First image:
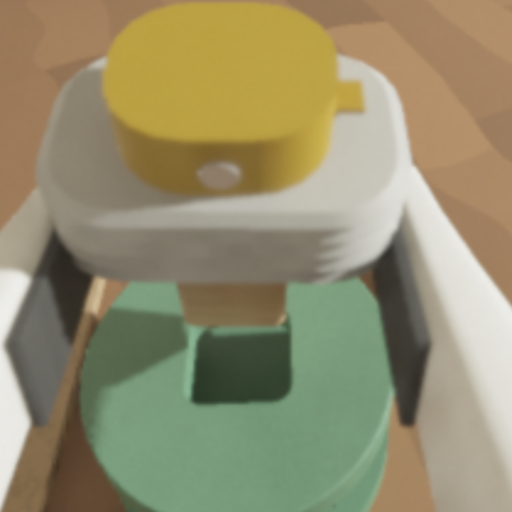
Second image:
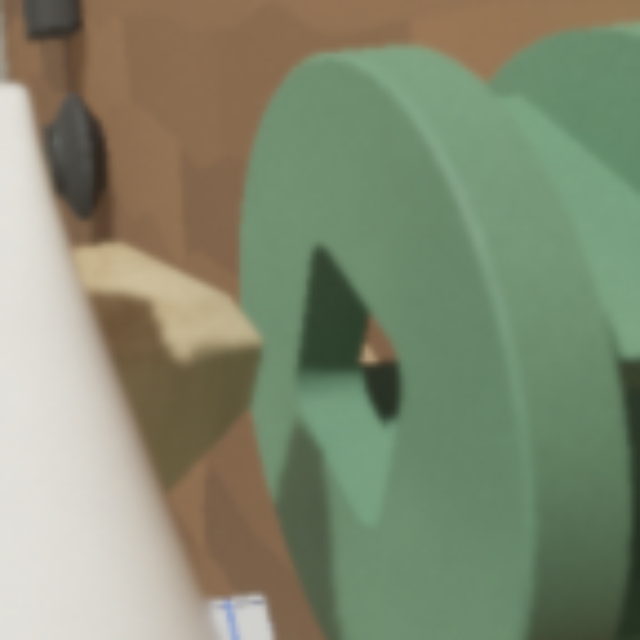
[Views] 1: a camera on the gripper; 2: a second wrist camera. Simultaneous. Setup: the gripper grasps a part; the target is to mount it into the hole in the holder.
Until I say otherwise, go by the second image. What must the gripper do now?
Swing the part's tail end 2.2° up in the image and 9.9° away from the camera, pivoting on its tip. Move the part 0.4 cm down in the image and 0.4 cm toward the camera. Then slide it straight in.
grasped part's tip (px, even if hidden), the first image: [237, 303]
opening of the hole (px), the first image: [239, 352]
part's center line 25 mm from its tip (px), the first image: [232, 233]
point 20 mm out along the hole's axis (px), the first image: [226, 289]
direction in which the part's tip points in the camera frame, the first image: [-0.01, 0.66, 0.75]
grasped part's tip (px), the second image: [236, 351]
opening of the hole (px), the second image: [342, 382]
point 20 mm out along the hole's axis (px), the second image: [120, 409]
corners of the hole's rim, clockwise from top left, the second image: [314, 228], [408, 366], [373, 545], [292, 394]
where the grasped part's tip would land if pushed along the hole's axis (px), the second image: [320, 341]
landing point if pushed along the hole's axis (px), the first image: [241, 326]

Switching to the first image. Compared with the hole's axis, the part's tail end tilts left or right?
right

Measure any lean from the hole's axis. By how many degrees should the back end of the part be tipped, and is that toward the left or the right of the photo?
3.0°, toward the left.
